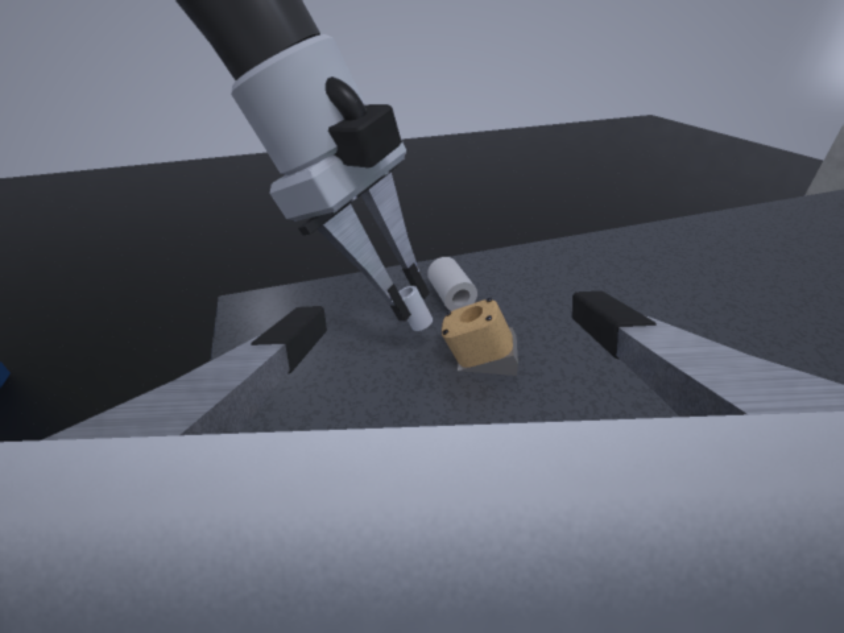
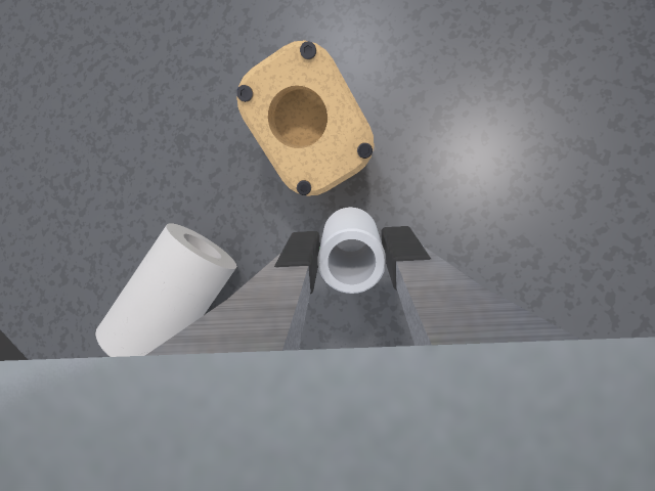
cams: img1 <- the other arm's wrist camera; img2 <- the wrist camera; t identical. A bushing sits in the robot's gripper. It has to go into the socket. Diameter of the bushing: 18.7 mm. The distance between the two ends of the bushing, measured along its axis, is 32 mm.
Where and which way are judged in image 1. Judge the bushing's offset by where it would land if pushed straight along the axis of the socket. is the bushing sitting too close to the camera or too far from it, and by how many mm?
too far from the camera, 20.3 mm

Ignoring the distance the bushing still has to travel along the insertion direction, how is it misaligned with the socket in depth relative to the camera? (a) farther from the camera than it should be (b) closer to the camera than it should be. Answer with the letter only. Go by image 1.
a

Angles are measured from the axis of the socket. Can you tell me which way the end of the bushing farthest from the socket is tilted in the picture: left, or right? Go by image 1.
Right

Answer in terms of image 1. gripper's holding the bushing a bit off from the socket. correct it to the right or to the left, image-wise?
to the right

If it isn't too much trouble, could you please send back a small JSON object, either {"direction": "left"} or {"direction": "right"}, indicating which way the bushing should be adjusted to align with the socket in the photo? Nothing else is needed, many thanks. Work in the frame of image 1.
{"direction": "right"}

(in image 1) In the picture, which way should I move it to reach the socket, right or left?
right
